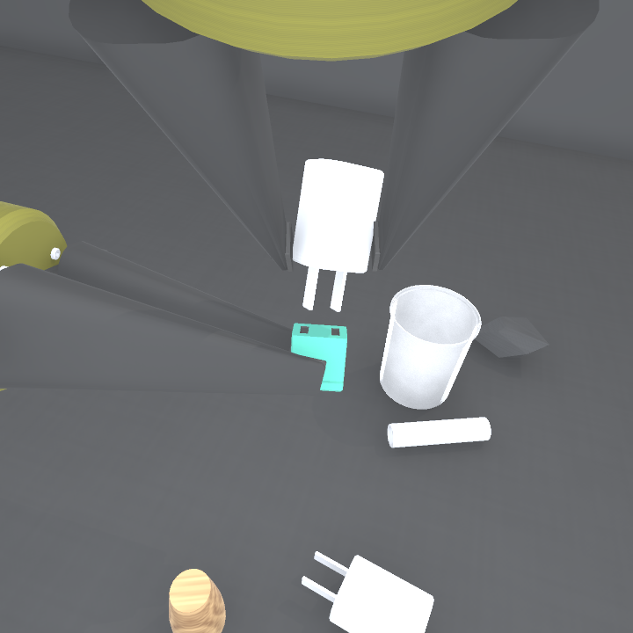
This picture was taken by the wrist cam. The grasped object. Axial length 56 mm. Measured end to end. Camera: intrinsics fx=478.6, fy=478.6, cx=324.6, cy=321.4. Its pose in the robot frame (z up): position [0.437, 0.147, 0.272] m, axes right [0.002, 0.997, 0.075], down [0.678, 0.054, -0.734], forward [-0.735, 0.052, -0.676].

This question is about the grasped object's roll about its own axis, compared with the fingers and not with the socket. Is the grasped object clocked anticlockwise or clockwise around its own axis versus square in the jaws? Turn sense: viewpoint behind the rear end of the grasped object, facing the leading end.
anticlockwise
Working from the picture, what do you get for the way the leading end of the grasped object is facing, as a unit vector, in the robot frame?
[0.49, -0.10, -0.87]
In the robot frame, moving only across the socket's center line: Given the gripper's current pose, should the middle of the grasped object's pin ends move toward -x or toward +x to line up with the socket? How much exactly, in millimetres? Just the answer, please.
2.0 mm +x
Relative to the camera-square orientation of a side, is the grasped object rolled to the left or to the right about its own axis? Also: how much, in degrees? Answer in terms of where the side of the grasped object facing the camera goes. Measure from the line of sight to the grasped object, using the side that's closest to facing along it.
28° right
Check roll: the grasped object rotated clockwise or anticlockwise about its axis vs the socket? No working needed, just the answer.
anticlockwise
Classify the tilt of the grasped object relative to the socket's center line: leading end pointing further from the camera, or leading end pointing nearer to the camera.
nearer
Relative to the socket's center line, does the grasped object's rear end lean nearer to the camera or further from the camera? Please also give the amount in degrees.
7° further
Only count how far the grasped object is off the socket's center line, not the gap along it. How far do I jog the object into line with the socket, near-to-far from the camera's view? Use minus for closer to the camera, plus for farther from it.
-2.2 mm
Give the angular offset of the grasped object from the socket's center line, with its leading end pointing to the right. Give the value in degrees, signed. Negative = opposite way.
-5
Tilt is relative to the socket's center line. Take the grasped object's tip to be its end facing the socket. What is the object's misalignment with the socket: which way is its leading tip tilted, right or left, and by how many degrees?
Left, 5 degrees
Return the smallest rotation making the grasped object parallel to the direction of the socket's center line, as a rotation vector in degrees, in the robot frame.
[5, 7, 2]
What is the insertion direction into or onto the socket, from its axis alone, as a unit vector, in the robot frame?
[0.39, 0.00, -0.92]
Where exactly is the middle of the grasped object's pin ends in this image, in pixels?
[321, 309]
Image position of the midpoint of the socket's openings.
[319, 330]
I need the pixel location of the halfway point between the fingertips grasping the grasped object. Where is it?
[332, 256]
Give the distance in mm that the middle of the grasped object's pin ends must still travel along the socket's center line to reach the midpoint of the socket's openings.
8.4 mm
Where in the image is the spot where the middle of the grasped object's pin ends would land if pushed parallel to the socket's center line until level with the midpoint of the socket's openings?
[320, 328]
